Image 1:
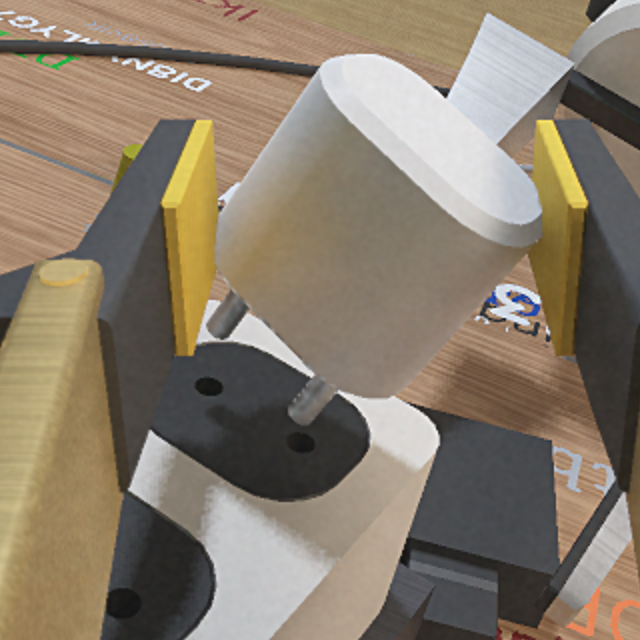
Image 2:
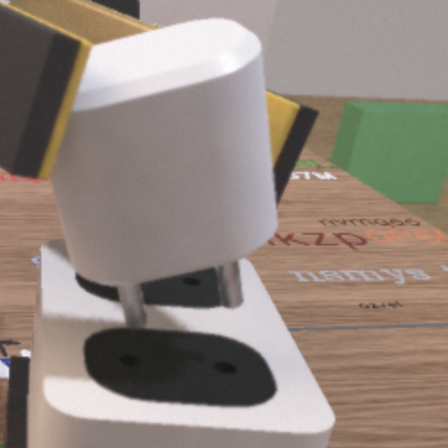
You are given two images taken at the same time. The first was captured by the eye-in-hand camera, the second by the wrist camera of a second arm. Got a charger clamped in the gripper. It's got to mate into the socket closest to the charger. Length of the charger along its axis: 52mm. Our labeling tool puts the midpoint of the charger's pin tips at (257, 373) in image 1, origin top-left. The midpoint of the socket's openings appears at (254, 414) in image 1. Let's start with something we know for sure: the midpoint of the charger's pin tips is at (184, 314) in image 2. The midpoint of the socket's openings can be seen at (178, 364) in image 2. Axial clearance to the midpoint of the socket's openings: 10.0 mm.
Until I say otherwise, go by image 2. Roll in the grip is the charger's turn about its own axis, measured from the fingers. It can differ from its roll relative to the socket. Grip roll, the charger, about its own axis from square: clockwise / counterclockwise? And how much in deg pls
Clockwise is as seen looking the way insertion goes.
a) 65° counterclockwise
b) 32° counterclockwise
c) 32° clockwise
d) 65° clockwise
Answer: c
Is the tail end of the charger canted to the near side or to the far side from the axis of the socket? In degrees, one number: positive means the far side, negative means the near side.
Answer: -11
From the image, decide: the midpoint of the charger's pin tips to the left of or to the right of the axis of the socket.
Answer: left
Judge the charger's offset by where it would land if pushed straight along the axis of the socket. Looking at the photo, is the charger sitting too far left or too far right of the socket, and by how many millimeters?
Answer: Too far left, 0.6 mm
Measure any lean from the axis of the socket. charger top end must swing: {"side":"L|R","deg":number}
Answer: {"side":"R","deg":17}
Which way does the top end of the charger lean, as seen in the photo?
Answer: Left
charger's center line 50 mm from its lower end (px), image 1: (435, 145)
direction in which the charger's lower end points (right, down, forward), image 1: [-0.54, 0.71, 0.45]
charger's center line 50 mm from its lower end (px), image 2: (141, 66)
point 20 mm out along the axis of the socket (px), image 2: (195, 273)
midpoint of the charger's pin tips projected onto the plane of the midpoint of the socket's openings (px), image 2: (176, 358)
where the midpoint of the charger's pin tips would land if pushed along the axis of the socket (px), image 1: (245, 421)
